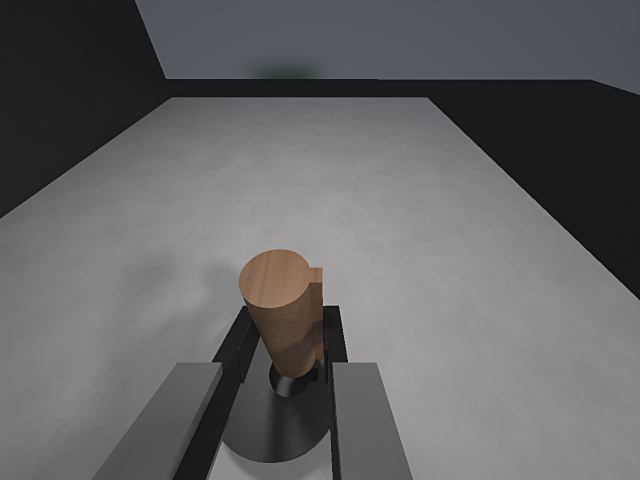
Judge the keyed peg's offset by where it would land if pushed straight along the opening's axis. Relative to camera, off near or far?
Far

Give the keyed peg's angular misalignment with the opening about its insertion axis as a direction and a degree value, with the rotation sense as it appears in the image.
anticlockwise 5.2 deg

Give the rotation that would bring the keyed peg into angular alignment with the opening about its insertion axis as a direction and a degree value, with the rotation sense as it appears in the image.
clockwise 5.2 deg

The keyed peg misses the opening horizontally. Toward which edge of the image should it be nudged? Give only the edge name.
left

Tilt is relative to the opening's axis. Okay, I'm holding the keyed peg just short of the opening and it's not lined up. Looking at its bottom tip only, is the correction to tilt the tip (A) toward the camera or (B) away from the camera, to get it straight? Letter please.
B

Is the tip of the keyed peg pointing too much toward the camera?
Yes

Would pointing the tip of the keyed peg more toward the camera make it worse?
Yes
